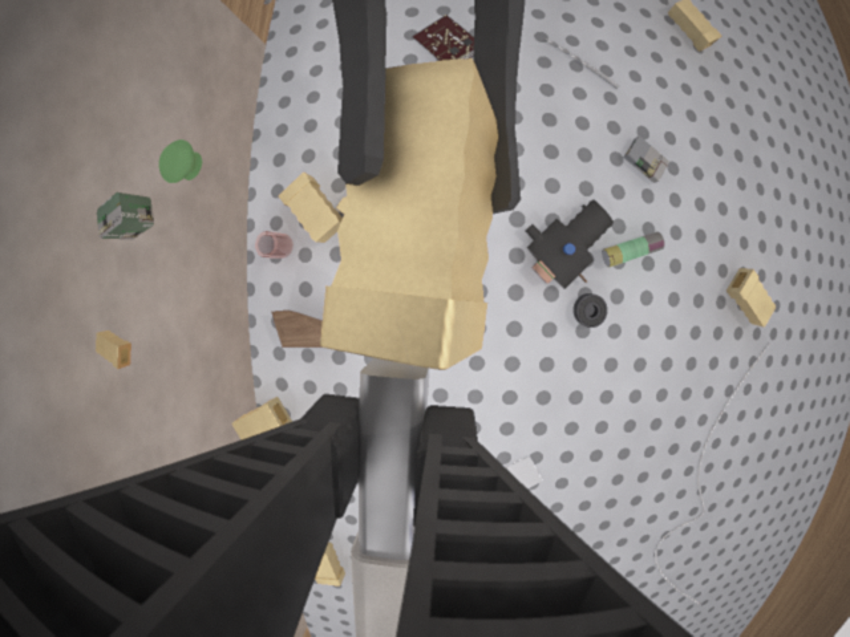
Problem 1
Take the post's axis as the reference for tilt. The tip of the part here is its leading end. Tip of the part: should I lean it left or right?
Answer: Right.
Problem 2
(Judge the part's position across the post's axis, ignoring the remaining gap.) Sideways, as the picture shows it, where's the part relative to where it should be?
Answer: Too far right
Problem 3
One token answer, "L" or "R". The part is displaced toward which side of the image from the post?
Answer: R
